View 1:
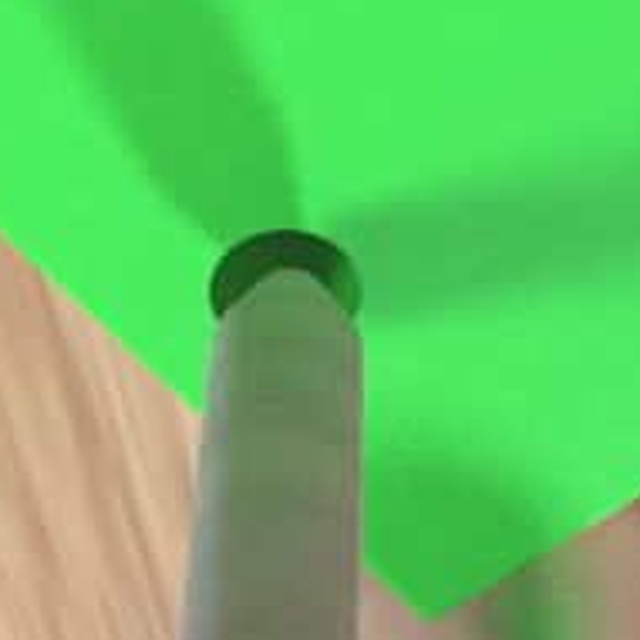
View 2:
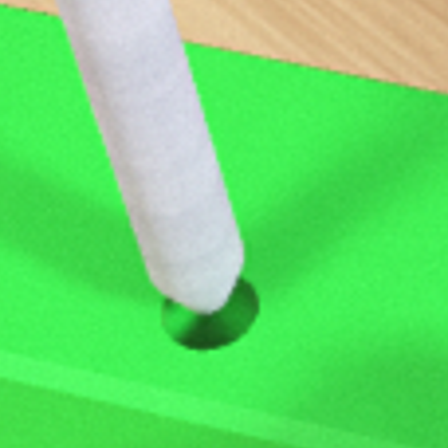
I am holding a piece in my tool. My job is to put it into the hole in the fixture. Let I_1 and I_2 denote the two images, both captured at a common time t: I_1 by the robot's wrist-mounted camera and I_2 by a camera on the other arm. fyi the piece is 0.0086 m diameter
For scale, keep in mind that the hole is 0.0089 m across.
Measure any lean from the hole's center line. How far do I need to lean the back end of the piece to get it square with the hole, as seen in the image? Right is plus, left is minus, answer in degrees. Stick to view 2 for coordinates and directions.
2°
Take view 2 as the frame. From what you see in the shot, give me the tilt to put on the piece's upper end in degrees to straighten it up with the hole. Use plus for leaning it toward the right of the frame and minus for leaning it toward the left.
2°
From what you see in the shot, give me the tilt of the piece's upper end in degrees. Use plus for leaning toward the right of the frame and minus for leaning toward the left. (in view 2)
-2°
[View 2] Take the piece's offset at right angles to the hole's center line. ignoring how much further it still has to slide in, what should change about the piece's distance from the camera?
make it closer
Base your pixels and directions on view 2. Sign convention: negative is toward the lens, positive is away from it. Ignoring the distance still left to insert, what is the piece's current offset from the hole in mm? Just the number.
0.7
